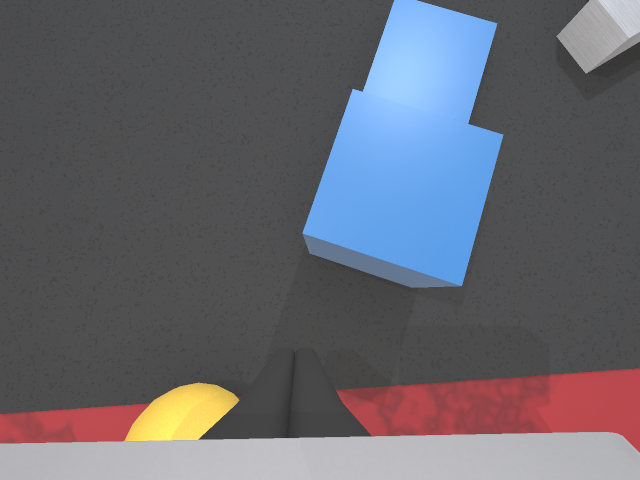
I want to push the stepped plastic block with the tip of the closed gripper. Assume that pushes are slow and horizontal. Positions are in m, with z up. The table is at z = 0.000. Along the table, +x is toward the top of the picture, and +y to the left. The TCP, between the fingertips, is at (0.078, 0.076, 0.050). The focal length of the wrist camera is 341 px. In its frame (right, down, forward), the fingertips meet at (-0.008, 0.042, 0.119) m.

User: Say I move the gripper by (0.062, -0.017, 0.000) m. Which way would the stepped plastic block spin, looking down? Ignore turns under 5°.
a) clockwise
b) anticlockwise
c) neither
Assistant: a

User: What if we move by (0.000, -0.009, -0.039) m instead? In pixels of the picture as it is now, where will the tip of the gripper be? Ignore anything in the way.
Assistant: (321, 343)

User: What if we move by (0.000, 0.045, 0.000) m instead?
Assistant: (167, 360)

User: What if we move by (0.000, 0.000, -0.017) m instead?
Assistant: (298, 351)
